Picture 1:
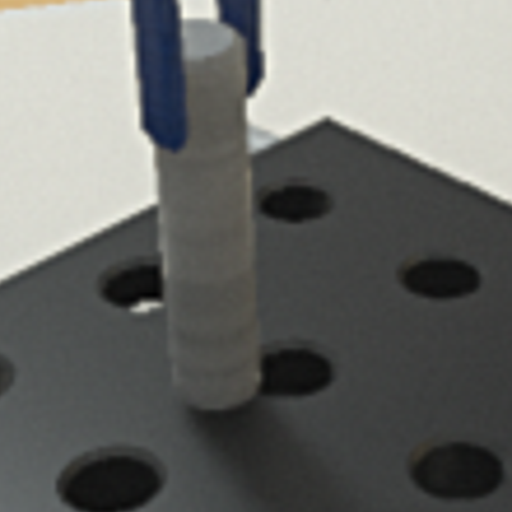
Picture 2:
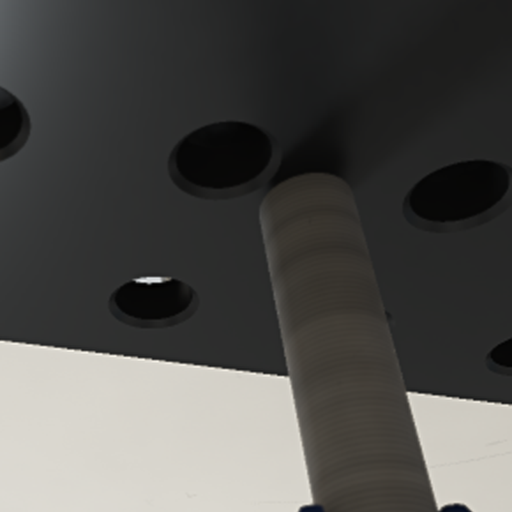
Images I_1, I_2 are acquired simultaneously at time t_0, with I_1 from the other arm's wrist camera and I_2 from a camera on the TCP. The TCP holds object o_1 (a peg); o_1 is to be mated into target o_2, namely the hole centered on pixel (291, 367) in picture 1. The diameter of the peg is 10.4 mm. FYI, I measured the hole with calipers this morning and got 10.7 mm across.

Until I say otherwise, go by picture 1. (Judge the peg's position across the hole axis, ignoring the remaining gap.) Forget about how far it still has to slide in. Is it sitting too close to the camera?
Yes

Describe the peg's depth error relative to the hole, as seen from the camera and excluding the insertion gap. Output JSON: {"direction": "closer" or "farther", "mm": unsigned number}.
{"direction": "closer", "mm": 5}

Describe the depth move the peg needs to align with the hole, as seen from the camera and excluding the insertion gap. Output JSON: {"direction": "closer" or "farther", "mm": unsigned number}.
{"direction": "farther", "mm": 5}

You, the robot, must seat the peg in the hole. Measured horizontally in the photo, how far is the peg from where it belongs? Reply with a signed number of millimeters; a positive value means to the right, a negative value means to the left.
-9 mm

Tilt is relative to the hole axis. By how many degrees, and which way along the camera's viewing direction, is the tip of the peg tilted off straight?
4.2° away from the camera

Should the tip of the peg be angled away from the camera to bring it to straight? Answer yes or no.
no

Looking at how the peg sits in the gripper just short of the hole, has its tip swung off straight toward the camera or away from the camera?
Its tip has swung 4.2° away from the camera.
